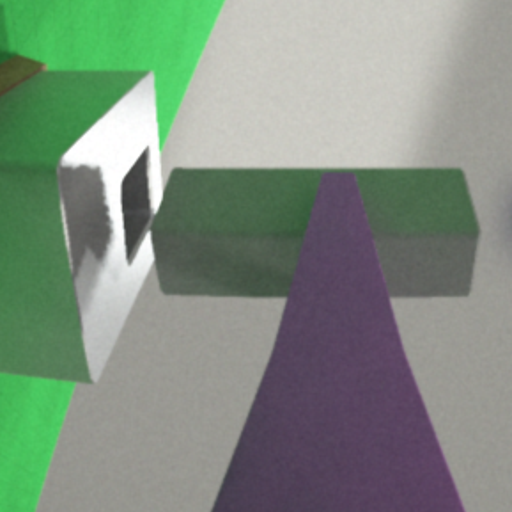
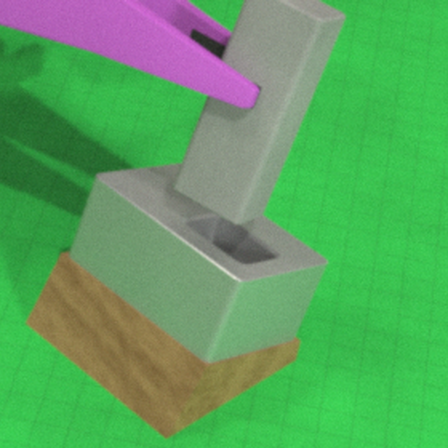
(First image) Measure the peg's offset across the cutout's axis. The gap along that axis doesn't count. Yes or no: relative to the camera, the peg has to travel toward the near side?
No
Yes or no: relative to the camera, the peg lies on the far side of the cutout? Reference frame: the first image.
No
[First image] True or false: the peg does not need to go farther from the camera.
False
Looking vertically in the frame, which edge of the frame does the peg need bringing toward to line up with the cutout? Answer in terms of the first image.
The top edge
